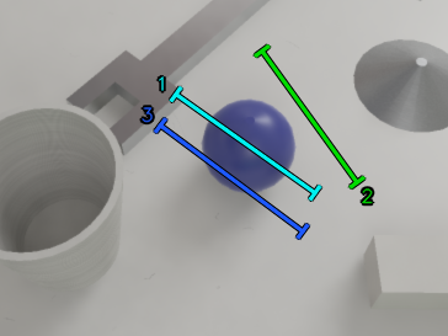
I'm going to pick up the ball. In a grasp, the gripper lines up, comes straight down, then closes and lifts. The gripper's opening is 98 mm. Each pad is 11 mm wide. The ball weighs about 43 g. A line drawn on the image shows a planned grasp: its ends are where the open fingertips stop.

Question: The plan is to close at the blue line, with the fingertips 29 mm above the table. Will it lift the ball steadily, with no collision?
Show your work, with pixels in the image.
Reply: Open fingertips: [160, 125] and [302, 231]
Way in: clear.
The fingers overlap it by 15 mm from their tips.
They only catch its edge, so the first finger pushes it aside.
Answer: No.
